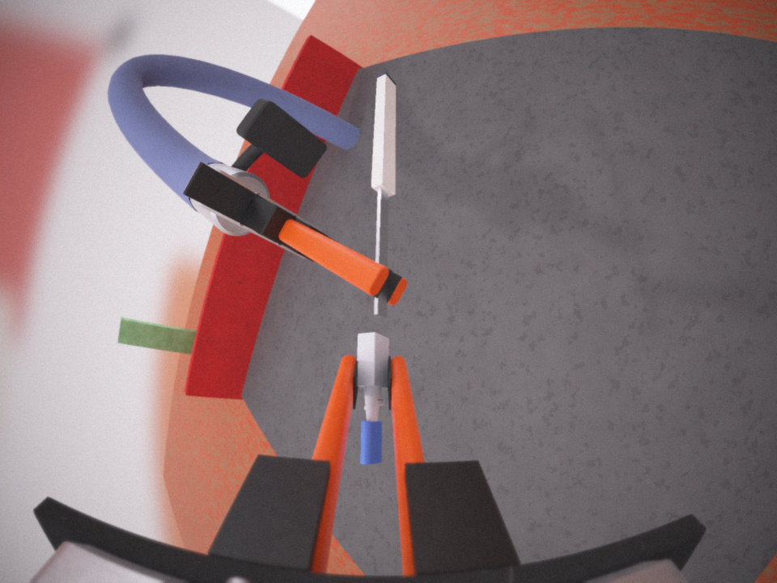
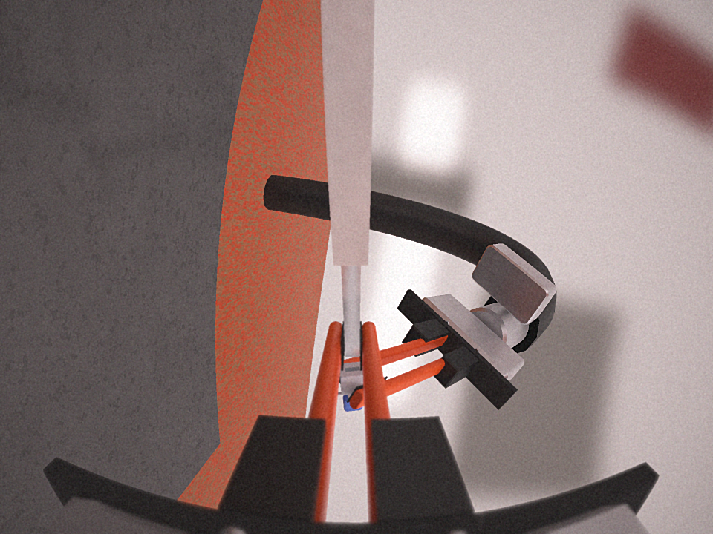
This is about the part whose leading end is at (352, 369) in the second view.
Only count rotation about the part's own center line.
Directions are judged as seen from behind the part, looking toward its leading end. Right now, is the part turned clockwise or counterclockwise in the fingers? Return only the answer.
Counterclockwise

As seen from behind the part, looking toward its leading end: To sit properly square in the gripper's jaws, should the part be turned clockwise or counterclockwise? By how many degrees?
28° clockwise
